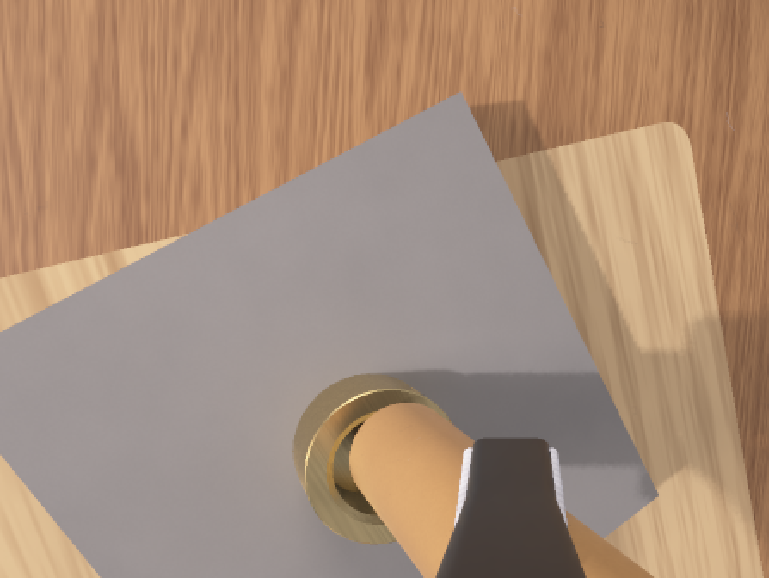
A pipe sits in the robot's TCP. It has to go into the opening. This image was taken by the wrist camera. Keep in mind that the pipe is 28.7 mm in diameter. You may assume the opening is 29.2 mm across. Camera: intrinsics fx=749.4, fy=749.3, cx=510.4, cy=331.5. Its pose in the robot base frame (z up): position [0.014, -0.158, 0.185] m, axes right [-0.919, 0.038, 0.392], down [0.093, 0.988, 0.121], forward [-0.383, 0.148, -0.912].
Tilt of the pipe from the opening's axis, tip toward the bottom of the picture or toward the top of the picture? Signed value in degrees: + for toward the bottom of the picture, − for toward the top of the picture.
-3.2

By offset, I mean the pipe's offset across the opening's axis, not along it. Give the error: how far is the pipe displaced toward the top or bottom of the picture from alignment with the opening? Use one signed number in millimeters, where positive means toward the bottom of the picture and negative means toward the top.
-6.3 mm

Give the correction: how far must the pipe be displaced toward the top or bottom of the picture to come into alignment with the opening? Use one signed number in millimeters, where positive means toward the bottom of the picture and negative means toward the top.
+6.3 mm

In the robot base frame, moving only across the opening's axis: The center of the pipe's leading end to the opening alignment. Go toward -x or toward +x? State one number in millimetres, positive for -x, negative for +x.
-2.3

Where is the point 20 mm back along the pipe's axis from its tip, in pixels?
(427, 479)

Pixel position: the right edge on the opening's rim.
(436, 461)

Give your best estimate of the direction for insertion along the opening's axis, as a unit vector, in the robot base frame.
[0.00, 0.00, -1.00]

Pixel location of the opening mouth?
(386, 467)

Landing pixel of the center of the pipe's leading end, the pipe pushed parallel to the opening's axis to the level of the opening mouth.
(393, 444)

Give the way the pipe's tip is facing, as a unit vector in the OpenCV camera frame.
[-0.44, -0.17, 0.88]

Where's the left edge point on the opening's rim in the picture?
(334, 474)

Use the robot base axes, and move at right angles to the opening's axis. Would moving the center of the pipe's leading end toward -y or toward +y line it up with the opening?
+y

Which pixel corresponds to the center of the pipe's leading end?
(402, 454)

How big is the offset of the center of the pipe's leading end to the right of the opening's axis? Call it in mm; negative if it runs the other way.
2.1

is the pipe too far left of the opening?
no

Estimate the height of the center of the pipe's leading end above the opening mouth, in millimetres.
9.5 mm

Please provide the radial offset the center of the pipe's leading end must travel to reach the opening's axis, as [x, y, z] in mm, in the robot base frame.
[2.3, 6.2, 0.0]
